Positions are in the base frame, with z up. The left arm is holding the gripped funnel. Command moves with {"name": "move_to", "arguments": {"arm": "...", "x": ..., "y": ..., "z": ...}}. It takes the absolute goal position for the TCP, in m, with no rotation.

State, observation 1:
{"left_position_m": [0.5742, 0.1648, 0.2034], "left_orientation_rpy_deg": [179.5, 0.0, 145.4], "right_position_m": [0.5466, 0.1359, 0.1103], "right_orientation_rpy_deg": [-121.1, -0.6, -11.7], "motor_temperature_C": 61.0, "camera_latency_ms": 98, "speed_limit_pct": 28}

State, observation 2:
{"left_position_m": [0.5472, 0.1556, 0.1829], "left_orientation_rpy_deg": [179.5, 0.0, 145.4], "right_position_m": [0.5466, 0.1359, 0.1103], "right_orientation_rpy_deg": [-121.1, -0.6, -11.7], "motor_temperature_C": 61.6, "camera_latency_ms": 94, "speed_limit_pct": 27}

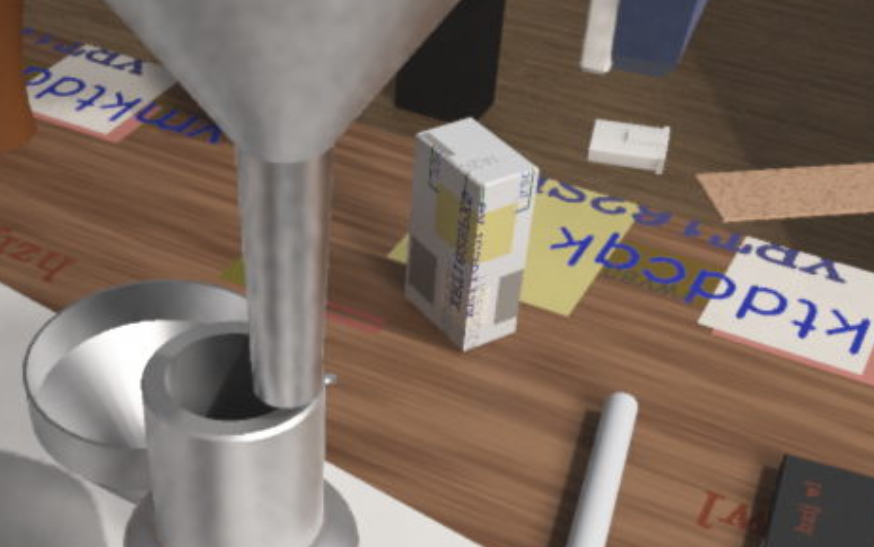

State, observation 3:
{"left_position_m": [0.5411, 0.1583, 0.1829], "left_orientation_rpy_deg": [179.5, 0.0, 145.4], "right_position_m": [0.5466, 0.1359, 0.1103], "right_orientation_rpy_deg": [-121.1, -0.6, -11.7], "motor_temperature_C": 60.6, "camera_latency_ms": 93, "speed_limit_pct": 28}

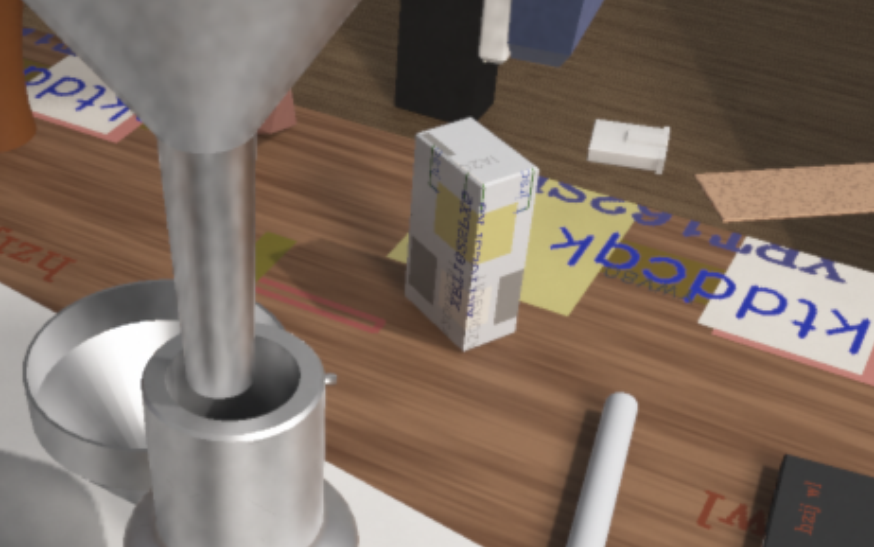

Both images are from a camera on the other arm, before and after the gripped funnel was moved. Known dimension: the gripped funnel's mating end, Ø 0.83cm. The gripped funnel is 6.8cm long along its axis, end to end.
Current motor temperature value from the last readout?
60.6 C
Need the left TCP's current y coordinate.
0.1583 m
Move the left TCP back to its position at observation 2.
{"name": "move_to", "arguments": {"arm": "left", "x": 0.5472, "y": 0.1556, "z": 0.1829}}
